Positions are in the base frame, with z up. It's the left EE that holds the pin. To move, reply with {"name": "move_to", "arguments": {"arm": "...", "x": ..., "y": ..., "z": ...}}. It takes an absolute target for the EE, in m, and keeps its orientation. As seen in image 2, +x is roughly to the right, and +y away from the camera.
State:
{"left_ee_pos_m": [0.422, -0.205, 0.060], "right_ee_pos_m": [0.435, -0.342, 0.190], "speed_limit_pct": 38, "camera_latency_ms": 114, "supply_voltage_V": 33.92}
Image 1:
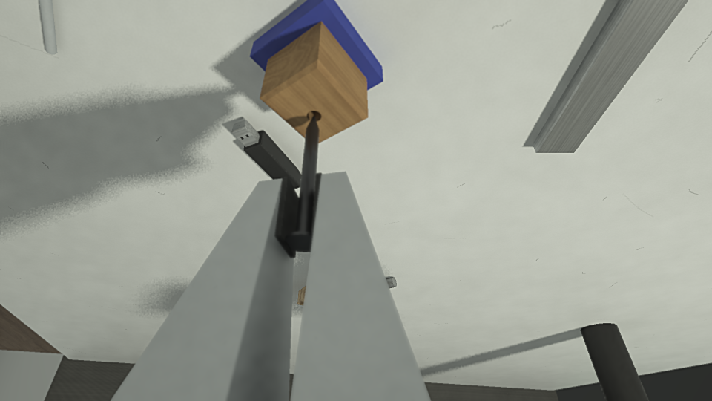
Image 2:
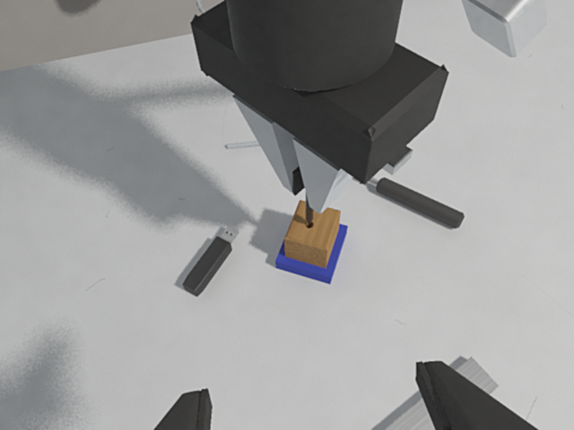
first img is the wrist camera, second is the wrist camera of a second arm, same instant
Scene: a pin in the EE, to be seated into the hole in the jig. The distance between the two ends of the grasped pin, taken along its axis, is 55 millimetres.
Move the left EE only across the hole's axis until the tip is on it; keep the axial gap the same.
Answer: {"name": "move_to", "arguments": {"arm": "left", "x": 0.422, "y": -0.205, "z": 0.060}}
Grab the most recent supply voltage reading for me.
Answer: 33.92 V
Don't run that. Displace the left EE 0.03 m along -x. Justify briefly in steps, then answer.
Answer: Now at [0.422, -0.205, 0.060]
Move by [-0.030, 0.000, 0.000]
x: 0.422 - 0.030 = 0.392
y: -0.205 + 0.000 = -0.205
z: 0.060 + 0.000 = 0.060
=> {"name": "move_to", "arguments": {"arm": "left", "x": 0.392, "y": -0.205, "z": 0.060}}
